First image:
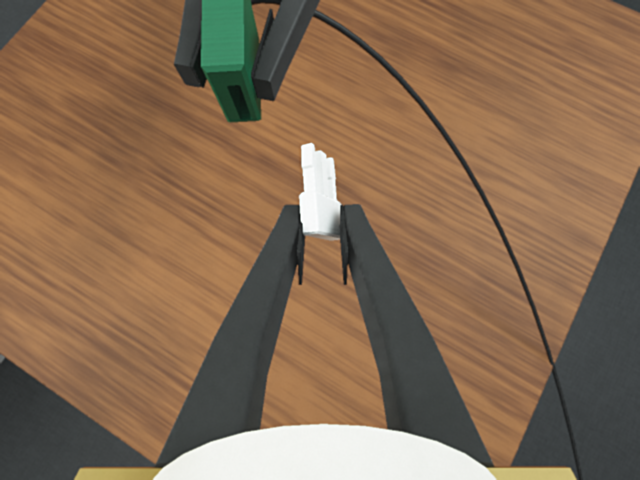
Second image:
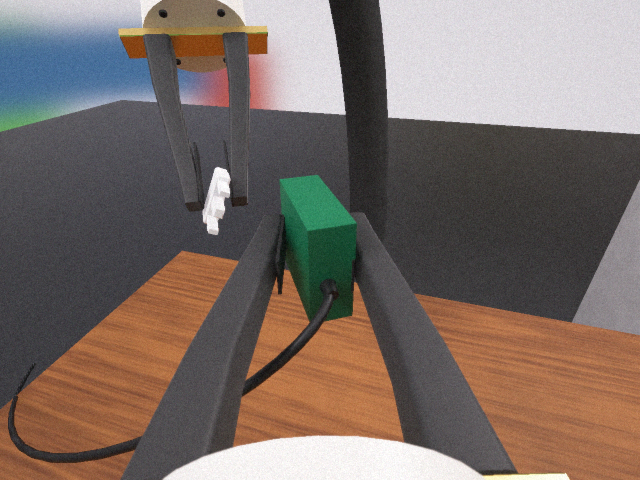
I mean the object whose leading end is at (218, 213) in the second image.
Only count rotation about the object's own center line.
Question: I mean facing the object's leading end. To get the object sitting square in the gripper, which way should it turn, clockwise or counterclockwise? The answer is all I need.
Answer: Counterclockwise

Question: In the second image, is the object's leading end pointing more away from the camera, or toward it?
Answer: Toward

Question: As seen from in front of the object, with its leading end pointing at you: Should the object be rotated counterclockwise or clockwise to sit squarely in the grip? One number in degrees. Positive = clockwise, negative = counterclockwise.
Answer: -24
